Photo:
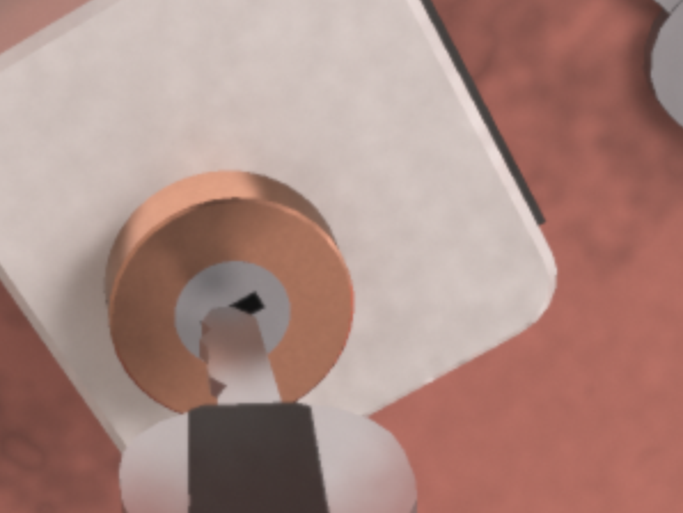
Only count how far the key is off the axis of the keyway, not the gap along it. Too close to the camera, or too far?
Too close.
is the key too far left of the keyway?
yes
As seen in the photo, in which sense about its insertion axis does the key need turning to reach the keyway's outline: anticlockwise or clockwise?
anticlockwise
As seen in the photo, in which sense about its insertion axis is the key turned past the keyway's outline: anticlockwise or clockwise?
clockwise
